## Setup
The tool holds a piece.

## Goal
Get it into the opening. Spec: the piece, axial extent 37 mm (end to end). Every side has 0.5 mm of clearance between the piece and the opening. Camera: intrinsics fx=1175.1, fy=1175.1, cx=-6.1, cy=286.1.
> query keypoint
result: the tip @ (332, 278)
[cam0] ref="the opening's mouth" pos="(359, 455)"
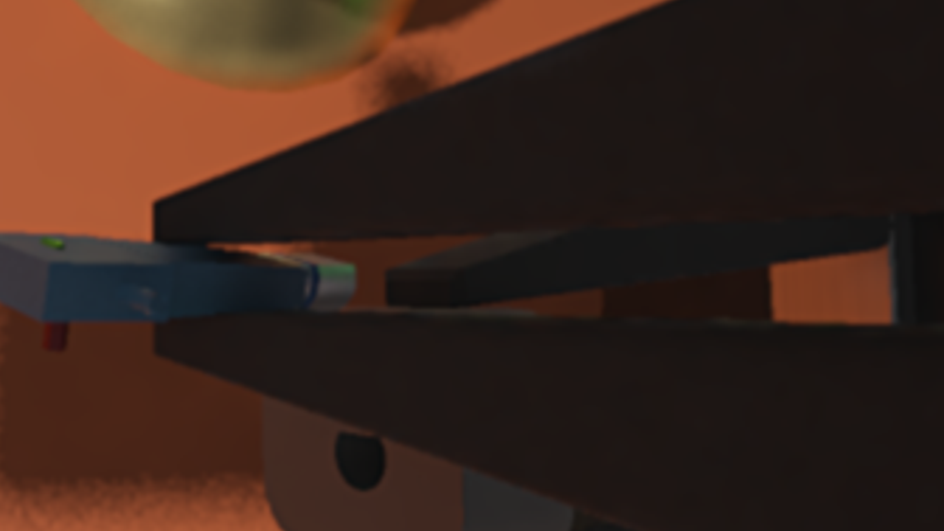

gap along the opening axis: 9.4 mm
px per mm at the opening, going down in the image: 9.4
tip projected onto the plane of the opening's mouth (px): (400, 277)

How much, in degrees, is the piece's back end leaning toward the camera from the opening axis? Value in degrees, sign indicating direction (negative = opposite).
+1
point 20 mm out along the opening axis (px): (211, 472)

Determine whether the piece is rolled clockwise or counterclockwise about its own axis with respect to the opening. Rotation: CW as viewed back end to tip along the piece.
clockwise
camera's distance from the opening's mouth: 13.3 cm
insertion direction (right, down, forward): [0.88, -0.01, 0.47]
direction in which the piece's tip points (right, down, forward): [0.88, 0.01, 0.48]
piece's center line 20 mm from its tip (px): (169, 276)

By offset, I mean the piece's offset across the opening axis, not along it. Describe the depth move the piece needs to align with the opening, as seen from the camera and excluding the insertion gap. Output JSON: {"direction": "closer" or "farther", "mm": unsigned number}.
{"direction": "farther", "mm": 8.0}

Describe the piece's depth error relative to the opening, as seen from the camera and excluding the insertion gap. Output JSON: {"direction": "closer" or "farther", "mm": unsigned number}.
{"direction": "closer", "mm": 8.0}
